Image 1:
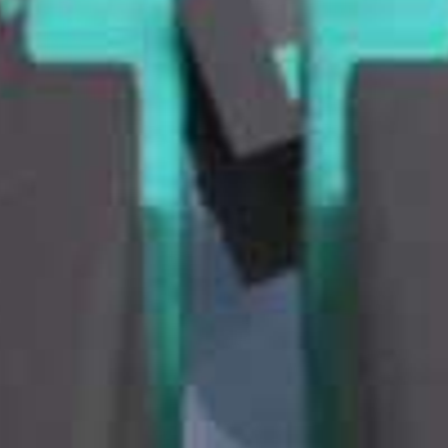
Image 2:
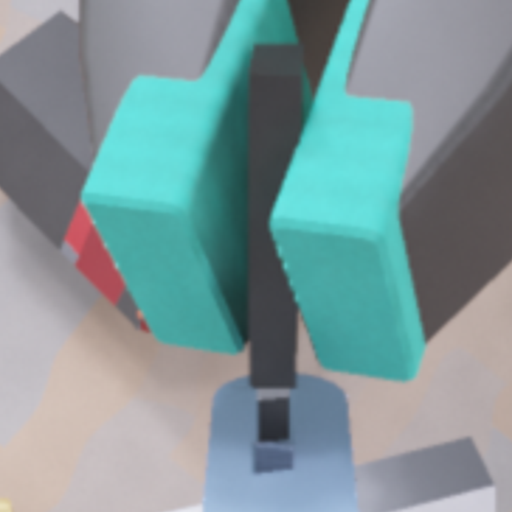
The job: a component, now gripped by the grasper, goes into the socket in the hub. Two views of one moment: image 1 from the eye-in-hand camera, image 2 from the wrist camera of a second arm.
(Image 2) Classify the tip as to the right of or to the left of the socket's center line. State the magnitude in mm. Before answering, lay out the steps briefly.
Tip at (274, 431), socket at (273, 457)
Gap along the axis ≈ 0.7 mm
Pushed straight in, it lands at (274, 439)
Its miss has a component of 0.6 px to the right
Scale that way ≈ 11.84 px/mm
Offset = 0.6 / 11.84 = 0.1 mm
Final answer: right, 0.1 mm

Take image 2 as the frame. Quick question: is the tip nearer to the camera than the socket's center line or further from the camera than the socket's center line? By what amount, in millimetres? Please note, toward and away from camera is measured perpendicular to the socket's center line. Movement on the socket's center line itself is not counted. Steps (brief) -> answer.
Image 2: tip at (274, 431), socket at (273, 457)
Image 1: tip at (244, 237), socket at (225, 193)
Let g be the gap along the axis, d the offset away from image 2's camera, and s the offset to the right in image 2
s ≈ 0.0 mm
In image 2 it looks 2.2 mm out along the axis: 0.89 g + 0.46 d = 2.2
In image 1 it looks -2.8 mm out along the axis: 0.32 g - 0.89 d - 0.33 s = -2.8
Solving: g = 0.7 mm, d = 3.4 mm
Final answer: further, 3.4 mm
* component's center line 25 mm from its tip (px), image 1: (238, 93)
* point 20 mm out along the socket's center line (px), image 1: (221, 78)
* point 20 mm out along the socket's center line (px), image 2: (272, 218)
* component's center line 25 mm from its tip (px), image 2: (276, 126)
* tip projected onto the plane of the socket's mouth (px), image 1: (244, 241)
